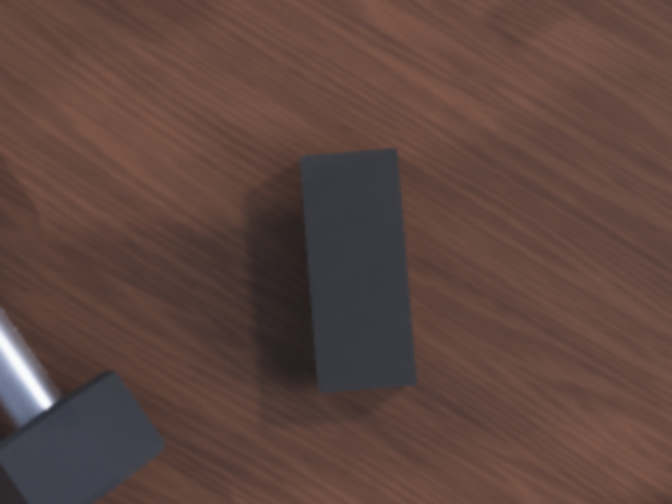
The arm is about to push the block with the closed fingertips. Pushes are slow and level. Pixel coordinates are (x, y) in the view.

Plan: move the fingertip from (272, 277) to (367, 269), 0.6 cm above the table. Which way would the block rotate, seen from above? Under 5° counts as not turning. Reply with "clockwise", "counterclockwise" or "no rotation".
no rotation
